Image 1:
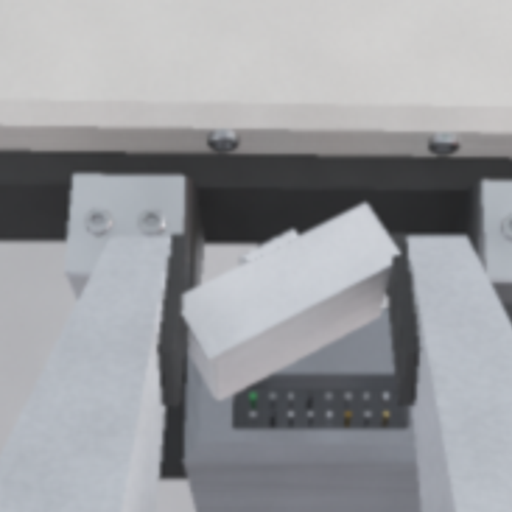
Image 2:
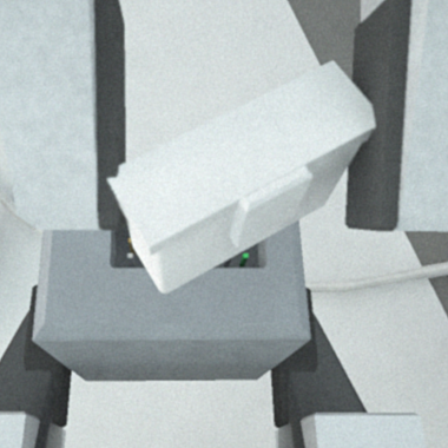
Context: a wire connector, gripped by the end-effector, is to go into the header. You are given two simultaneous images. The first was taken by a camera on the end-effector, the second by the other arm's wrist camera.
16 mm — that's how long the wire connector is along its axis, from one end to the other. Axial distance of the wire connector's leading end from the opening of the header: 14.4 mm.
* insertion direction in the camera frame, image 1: [-0.01, 0.44, 0.90]
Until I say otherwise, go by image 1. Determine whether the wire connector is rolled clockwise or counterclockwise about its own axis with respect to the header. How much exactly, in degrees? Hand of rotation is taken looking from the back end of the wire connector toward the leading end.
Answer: 30° counterclockwise
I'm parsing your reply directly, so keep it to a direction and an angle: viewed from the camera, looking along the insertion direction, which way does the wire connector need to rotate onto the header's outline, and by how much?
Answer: clockwise 30°
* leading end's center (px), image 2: (231, 223)
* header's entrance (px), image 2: (188, 243)
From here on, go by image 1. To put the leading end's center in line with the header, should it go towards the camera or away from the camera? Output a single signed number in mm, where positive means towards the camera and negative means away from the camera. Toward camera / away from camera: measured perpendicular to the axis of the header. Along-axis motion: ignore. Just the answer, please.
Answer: 3.3
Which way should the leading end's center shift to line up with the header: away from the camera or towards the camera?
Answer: towards
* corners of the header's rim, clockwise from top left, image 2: (111, 220), (264, 220), (267, 268), (109, 268)
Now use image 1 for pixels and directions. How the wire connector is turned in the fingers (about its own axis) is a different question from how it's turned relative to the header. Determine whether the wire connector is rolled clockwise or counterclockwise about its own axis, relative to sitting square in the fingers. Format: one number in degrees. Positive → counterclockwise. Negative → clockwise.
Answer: 30
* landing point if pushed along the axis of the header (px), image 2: (219, 266)
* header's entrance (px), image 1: (320, 401)
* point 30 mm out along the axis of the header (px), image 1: (328, 309)
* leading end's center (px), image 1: (286, 333)
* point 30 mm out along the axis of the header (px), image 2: (200, 113)
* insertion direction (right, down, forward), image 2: [-0.03, 0.33, 0.94]
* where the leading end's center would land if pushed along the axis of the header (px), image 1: (285, 375)
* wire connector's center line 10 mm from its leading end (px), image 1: (288, 299)
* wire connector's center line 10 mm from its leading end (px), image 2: (240, 180)
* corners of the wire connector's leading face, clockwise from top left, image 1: (187, 351), (351, 267), (382, 315), (217, 403)
